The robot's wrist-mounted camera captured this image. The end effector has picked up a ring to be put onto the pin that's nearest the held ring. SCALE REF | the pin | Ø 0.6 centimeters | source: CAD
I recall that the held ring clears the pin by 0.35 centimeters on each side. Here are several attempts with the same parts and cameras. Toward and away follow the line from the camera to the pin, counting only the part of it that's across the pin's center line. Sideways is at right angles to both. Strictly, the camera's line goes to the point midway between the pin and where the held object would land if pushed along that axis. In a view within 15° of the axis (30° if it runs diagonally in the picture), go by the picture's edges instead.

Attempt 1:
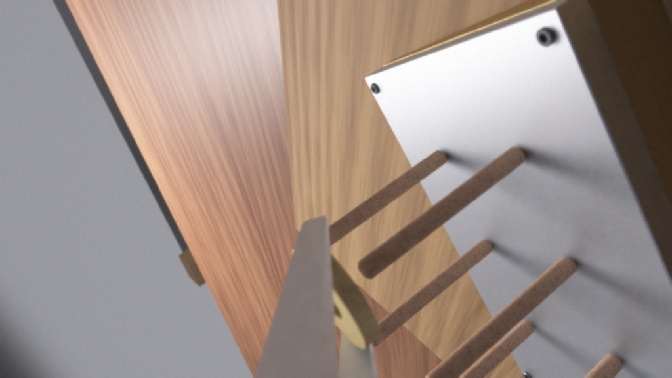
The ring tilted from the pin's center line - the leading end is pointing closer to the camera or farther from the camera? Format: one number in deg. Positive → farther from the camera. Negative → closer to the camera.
0
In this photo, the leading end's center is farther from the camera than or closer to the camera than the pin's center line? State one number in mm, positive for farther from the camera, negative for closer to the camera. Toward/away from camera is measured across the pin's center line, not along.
0

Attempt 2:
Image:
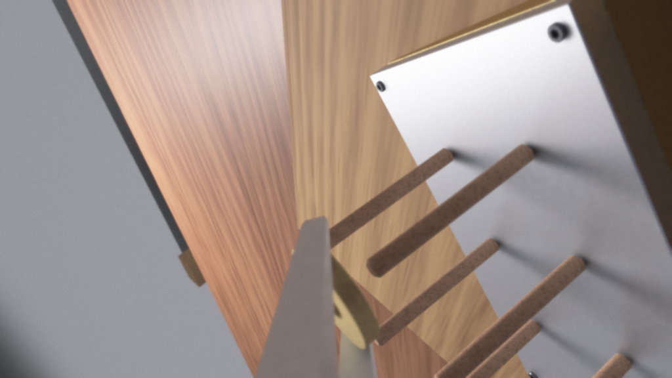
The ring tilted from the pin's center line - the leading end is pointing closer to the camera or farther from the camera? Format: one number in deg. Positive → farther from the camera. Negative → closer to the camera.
0
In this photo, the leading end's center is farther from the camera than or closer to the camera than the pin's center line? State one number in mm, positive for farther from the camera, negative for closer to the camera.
2

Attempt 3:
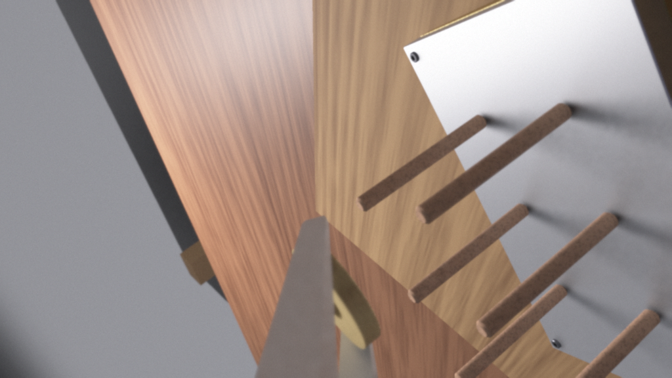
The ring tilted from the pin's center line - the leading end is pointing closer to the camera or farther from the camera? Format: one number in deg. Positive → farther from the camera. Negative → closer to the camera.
0
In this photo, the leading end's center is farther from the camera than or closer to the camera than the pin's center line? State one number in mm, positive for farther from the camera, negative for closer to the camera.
1

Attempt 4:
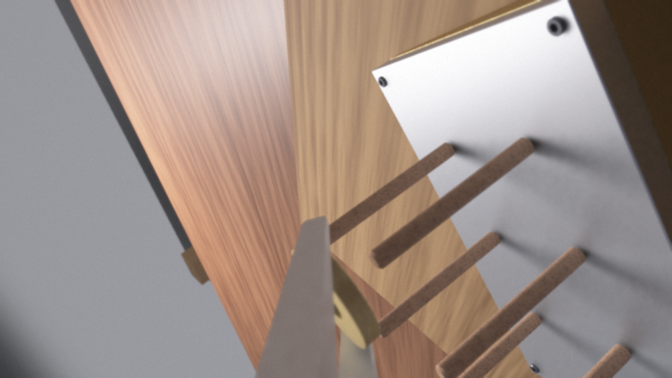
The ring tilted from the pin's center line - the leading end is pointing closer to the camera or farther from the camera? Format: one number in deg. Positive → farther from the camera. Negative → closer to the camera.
0
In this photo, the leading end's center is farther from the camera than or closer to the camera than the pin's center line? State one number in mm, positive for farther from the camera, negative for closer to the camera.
0

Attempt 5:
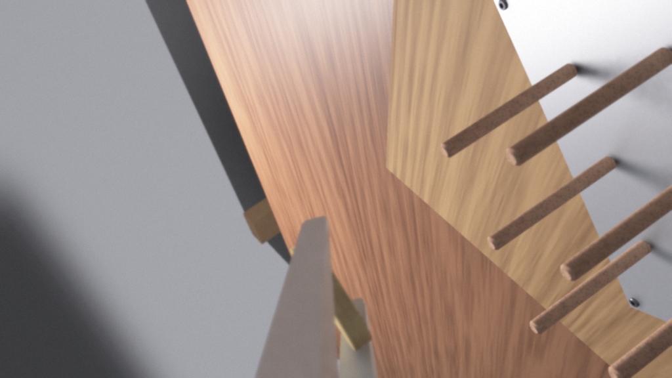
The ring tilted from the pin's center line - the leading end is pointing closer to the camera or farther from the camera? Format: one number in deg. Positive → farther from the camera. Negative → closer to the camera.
0

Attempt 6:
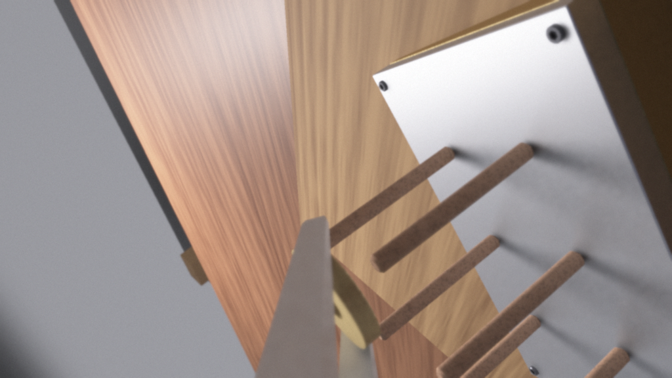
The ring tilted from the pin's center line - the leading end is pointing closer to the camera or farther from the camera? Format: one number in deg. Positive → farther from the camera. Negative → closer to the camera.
0
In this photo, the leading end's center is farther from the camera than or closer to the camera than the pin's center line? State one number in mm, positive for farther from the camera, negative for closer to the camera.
-1

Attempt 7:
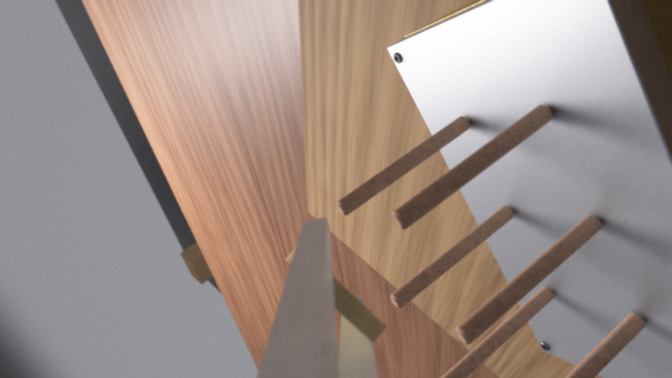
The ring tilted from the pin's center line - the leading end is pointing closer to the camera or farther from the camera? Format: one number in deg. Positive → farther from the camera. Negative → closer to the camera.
-11

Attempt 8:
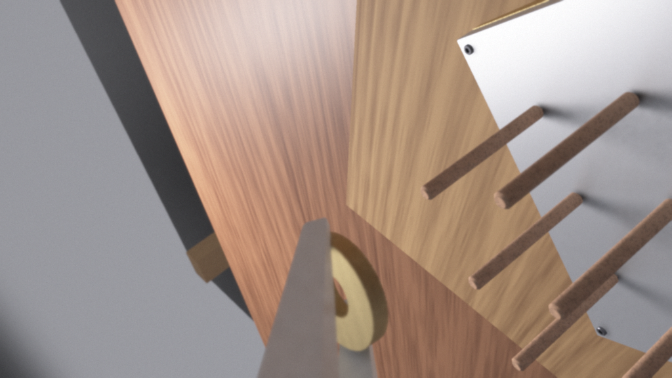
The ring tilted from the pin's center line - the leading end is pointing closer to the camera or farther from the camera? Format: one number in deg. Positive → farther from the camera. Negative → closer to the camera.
18
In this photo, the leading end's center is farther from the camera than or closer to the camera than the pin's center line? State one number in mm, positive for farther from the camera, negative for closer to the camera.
1
